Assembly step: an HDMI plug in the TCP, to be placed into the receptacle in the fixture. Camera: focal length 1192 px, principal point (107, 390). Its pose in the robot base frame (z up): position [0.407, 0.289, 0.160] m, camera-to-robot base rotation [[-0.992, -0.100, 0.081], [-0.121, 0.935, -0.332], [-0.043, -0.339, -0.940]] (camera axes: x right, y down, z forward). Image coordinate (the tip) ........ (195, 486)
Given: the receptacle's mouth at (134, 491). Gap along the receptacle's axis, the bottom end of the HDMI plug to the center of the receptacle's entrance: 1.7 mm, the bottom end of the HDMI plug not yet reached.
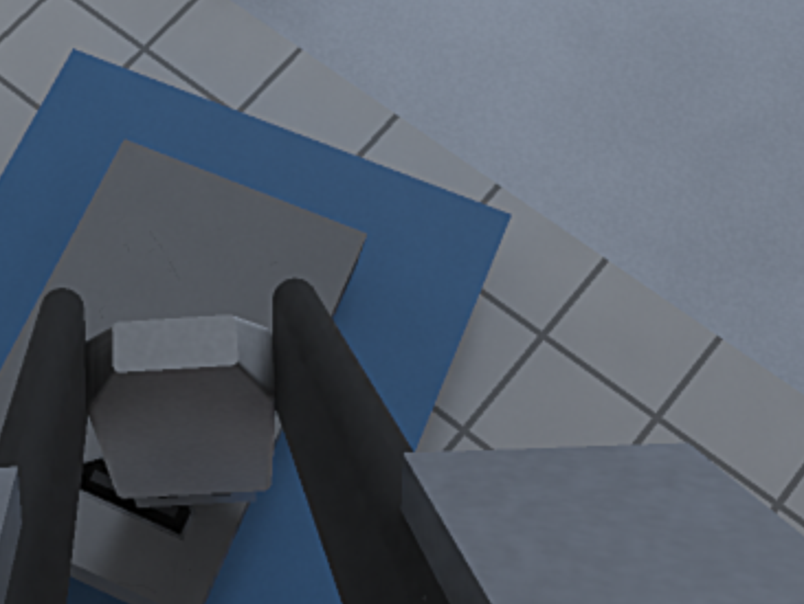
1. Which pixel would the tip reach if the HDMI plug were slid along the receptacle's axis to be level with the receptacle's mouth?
(195, 490)

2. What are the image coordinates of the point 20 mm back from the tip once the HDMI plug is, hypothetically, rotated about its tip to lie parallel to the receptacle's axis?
(200, 435)

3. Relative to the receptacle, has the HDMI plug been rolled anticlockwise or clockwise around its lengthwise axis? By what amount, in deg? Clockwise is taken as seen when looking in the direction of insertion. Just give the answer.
27° anticlockwise

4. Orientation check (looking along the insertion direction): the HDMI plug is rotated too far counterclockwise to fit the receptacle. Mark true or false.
True

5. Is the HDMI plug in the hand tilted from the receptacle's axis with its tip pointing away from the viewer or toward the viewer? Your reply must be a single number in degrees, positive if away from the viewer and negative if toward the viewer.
-2

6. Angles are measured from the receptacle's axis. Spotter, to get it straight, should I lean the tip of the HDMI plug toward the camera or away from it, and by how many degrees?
Away from the camera, 2°

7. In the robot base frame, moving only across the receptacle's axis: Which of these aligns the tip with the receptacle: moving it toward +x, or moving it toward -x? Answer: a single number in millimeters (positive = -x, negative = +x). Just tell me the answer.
-7.3

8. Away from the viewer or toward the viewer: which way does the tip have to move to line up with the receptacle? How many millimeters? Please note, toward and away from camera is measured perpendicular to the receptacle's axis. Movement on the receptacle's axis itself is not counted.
0.3 mm toward

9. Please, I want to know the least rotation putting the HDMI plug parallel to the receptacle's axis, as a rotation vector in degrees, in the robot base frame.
[-1, -4, 0]

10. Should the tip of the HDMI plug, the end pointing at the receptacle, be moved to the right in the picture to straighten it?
No

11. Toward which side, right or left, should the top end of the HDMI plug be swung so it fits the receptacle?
right

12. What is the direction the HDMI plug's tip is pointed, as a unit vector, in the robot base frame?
[-0.07, 0.02, -1.00]
